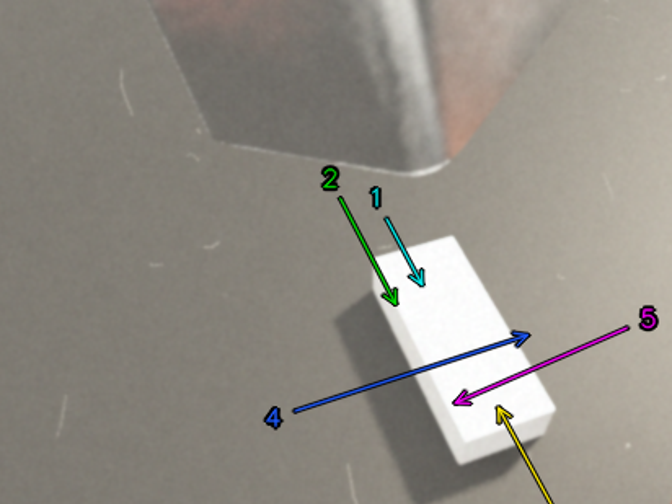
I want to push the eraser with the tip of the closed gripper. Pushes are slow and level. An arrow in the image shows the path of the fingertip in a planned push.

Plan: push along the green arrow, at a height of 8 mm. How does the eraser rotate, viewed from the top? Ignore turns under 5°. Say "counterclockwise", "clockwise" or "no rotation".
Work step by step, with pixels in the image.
The push goes from (340, 198) to (395, 303).
In the image, it goes mostly down.
The center of mass is at (455, 343).
The push's line passes left of the center of mass.
Pushing down, left of the center of mass, turns it counterclockwise.
Answer: counterclockwise
